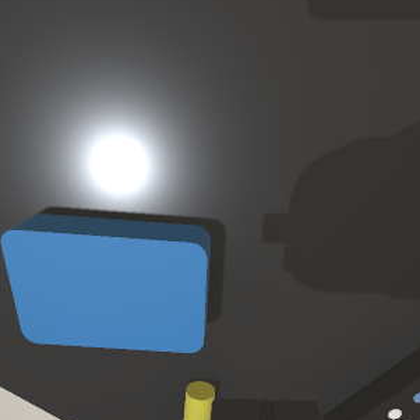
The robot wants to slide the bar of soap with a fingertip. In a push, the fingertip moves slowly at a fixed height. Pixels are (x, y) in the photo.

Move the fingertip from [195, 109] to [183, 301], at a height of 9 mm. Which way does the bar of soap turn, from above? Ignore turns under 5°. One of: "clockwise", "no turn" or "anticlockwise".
clockwise
